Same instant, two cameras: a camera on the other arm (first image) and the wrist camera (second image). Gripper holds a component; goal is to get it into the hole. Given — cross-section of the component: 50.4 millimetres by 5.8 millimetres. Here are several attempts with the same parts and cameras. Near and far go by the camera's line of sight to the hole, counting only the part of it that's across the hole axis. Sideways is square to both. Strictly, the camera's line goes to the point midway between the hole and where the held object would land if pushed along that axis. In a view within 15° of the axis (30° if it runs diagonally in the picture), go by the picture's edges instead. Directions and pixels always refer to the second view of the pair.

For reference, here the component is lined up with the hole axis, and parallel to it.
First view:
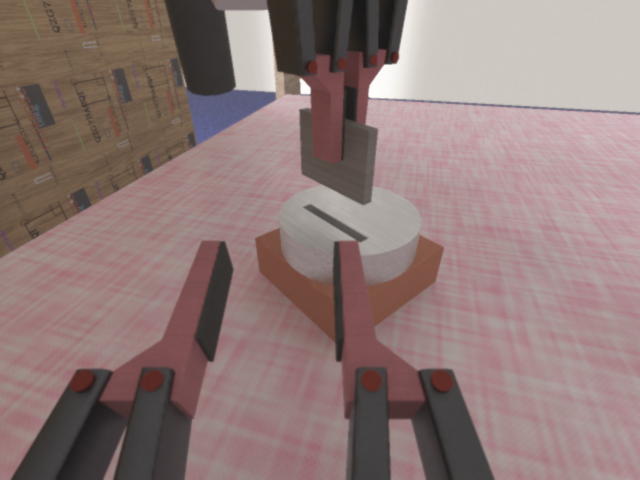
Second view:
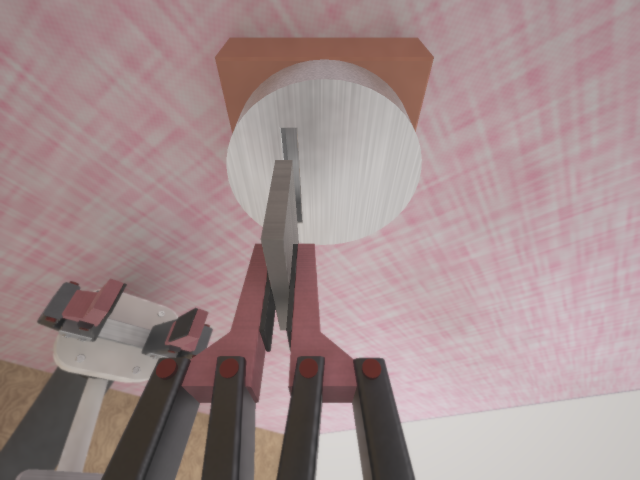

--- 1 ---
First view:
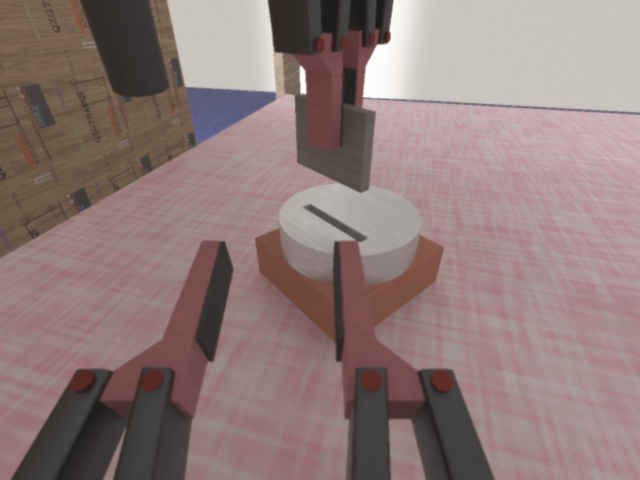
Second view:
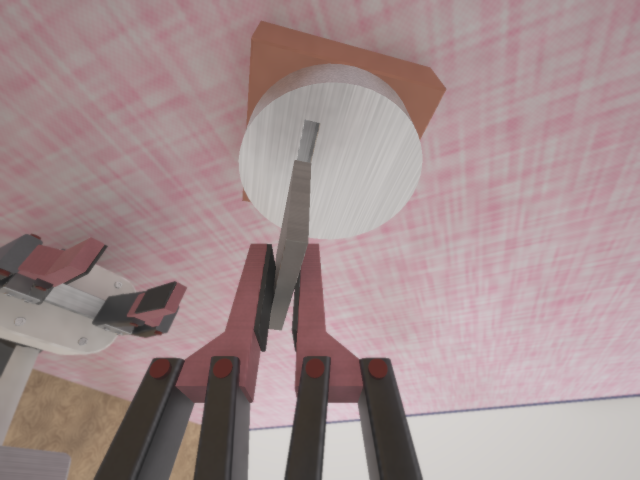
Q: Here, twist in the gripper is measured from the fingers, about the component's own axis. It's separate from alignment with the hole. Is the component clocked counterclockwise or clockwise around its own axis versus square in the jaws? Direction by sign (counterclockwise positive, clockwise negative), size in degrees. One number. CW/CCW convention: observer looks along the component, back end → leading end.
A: -13

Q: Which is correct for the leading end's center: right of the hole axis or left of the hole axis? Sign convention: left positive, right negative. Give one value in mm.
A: 2.7
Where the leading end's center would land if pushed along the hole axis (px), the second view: [295, 172]

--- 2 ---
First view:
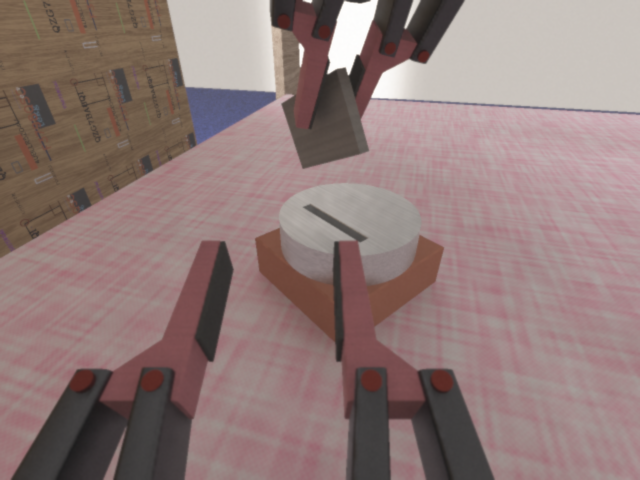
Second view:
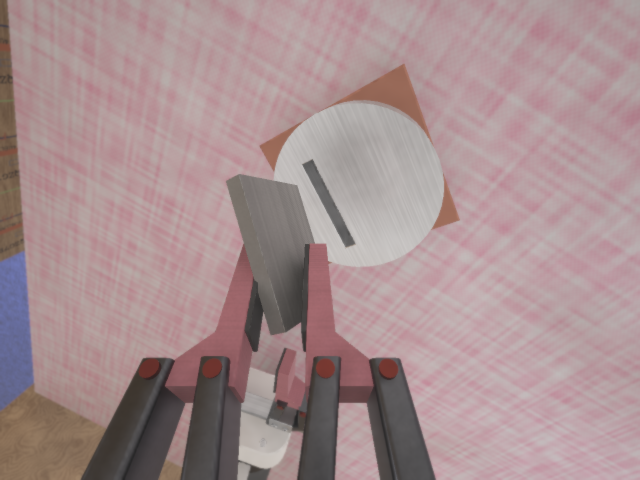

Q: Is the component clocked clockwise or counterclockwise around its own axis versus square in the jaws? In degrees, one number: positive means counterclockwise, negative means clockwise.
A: 19

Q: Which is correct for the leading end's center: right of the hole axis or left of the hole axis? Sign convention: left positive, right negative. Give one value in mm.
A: 0.5
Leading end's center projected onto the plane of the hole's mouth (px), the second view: [326, 210]
